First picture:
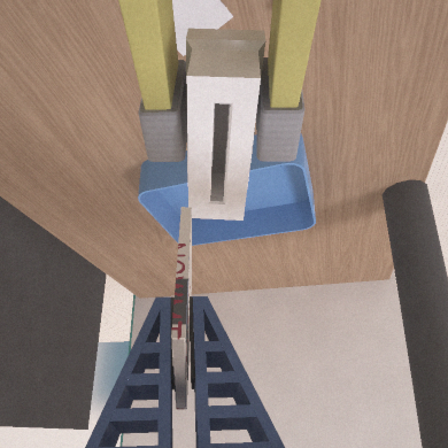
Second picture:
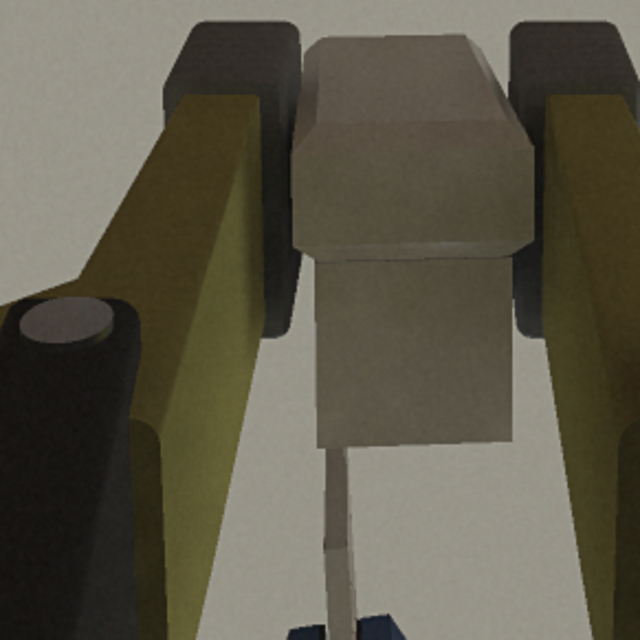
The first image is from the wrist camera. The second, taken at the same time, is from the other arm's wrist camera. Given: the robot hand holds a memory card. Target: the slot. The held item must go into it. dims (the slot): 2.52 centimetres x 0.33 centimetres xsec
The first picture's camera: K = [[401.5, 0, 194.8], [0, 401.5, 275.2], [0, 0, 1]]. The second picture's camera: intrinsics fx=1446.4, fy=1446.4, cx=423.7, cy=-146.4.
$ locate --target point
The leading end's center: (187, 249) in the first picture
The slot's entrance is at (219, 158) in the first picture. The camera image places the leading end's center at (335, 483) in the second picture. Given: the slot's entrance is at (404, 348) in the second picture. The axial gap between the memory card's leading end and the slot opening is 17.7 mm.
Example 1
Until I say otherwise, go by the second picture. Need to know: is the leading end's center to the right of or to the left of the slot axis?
left
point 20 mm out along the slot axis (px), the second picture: (406, 575)
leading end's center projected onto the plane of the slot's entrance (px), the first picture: (192, 200)
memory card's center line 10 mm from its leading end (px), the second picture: (342, 587)
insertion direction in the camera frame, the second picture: [-0.01, -1.00, -0.05]

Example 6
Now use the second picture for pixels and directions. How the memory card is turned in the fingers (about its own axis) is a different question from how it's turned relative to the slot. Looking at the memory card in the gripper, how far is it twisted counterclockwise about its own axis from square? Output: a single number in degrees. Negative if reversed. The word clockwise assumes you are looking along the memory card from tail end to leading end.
0

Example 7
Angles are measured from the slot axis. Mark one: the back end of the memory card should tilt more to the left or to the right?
left

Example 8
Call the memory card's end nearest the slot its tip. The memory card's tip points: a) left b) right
a
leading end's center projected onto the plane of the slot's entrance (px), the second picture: (333, 299)

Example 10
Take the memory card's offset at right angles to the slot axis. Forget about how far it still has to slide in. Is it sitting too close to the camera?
No

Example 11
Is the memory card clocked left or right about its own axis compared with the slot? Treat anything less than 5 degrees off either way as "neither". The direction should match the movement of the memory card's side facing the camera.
neither
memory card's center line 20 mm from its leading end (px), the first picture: (183, 321)
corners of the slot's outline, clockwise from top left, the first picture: (214, 104), (230, 105), (223, 202), (210, 202)
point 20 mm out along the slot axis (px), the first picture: (216, 215)

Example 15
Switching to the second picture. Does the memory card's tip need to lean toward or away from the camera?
It needs to lean toward the camera.

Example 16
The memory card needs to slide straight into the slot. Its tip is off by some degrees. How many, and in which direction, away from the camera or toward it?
2 degrees, away from the camera.
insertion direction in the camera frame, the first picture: [0.07, -0.75, 0.66]

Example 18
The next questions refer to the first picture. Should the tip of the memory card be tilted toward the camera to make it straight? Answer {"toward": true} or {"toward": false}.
{"toward": true}

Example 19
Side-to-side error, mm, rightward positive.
-5.4 mm
